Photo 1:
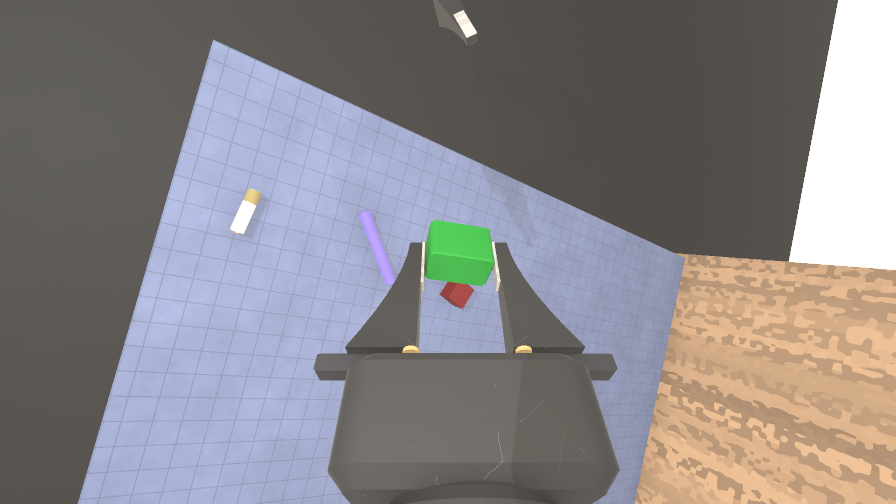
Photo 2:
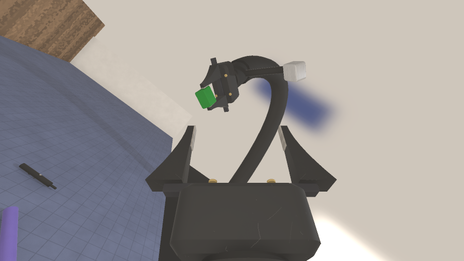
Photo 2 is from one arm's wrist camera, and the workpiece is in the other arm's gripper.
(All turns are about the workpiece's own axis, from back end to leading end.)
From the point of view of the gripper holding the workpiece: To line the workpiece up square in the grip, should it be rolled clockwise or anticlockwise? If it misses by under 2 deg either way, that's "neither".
anticlockwise
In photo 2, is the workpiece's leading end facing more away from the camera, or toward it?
toward
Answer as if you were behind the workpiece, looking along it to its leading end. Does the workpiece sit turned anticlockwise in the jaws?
no
